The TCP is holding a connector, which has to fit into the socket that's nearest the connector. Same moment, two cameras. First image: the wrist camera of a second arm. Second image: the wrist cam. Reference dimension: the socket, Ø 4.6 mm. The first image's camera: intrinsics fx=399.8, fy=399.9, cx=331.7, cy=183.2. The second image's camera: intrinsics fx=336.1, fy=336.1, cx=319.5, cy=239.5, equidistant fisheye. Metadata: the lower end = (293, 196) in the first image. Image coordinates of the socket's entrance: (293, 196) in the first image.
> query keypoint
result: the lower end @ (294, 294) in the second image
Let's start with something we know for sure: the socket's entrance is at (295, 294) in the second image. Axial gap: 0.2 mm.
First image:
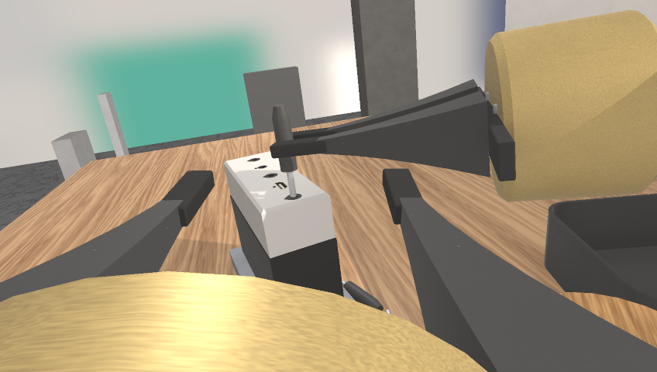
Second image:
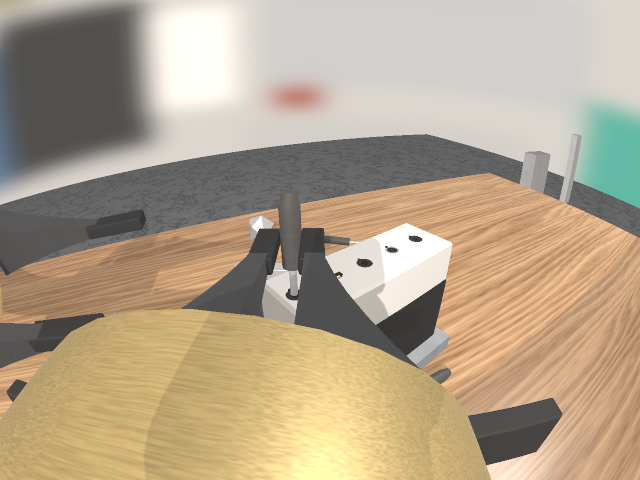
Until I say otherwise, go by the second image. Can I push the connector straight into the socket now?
Yes. It's lined up and straight, so slide it straight in.
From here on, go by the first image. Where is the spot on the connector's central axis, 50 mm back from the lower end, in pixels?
(280, 117)
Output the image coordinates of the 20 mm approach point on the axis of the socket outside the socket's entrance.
(288, 166)
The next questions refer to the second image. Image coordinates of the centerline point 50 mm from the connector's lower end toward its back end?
(289, 205)
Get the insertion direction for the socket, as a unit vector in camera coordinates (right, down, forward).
[0.01, 0.89, 0.46]
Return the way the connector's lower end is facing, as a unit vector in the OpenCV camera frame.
[0.01, 0.89, 0.46]
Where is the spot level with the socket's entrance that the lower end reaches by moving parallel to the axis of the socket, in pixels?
(294, 294)
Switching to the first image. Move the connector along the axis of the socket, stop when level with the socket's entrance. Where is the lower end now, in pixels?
(293, 197)
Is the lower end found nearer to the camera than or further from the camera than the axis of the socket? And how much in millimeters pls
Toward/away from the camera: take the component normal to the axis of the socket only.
nearer, 0.3 mm
